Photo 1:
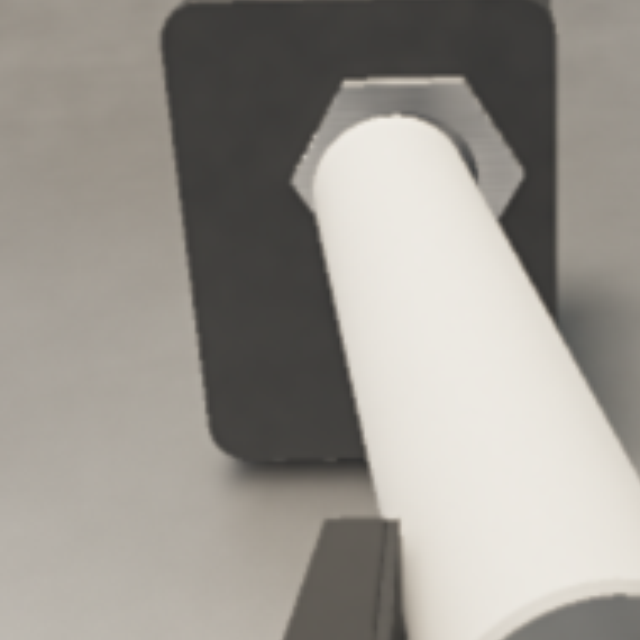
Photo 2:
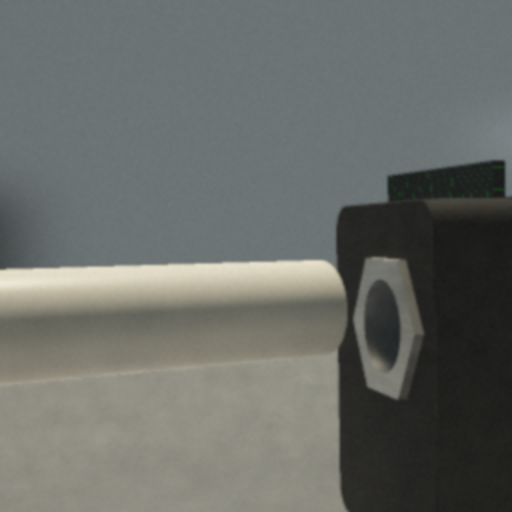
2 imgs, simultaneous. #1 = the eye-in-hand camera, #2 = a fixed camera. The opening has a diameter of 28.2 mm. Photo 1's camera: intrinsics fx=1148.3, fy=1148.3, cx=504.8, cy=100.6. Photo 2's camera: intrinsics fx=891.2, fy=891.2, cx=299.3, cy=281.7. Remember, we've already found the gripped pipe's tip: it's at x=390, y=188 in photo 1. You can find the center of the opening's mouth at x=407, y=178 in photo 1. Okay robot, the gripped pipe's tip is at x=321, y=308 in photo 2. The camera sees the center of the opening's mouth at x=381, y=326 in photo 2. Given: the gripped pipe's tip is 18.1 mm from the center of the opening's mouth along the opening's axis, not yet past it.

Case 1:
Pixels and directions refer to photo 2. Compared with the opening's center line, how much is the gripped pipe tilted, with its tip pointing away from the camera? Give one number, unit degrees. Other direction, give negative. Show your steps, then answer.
If it were straight, the gripped pipe would be seen about 71° from end-on
It's seen about 59° from end-on
Its rear end leans 71 - 59 = 12° toward the camera, so its tip points away from the camera
So: 12
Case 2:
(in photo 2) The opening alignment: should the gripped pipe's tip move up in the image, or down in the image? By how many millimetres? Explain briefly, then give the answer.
Tip at x=321, y=308, opening at x=381, y=326
Gap along the axis ≈ 18.1 mm
Pushed straight in, it lands at x=378, y=305
Its miss has a component of 21.0 px up in the image
Scale that way ≈ 3.34 px/mm
Offset = 21.0 / 3.34 = 6.3 mm
So: down, 6.3 mm
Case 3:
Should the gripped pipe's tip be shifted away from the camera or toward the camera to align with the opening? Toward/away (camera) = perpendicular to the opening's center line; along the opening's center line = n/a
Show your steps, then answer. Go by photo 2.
Photo 2: tip at x=321, y=308, opening at x=381, y=326
Photo 1: tip at x=390, y=188, opening at x=407, y=178
Let g be the gap along the axis, d the offset away from photo 2's camera, and s the offset downward in photo 2
s ≈ -6.3 mm
In photo 2 it looks 17.2 mm out along the axis: 0.92 g + 0.39 d = 17.2
In photo 1 it looks -2.9 mm across the axis (right is positive): -0.96 d + 0.26 s = -2.9
Solving: g = 18.1 mm, d = 1.3 mm
So: toward
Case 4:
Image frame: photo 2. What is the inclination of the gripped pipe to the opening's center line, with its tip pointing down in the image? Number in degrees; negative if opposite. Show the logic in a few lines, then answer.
Tip at x=321, y=308
50 mm back along its center line: x=160, y=317
If it were straight, that would be at x=150, y=315
The difference has a component of 2.9 px down in the image
At about 3.68 px/mm, that's 2.9 / 3.68 = 0.8 mm
Its rear end leans asin(0.8 / 50) = 1° that way, so its tip points up in the image
So: -1
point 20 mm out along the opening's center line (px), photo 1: x=402, y=223
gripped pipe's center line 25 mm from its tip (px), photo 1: x=413, y=248
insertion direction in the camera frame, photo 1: [-0.03, -0.34, 0.94]
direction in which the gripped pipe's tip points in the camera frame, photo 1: [-0.24, -0.32, 0.92]
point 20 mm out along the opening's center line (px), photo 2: x=317, y=329
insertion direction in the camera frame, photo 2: [0.95, -0.03, 0.30]
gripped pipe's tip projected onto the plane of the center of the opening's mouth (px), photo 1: x=396, y=150
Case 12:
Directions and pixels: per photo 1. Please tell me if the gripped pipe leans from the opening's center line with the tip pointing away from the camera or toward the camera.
away
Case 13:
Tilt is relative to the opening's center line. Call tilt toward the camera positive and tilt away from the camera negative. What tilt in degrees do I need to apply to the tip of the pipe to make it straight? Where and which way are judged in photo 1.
+3°
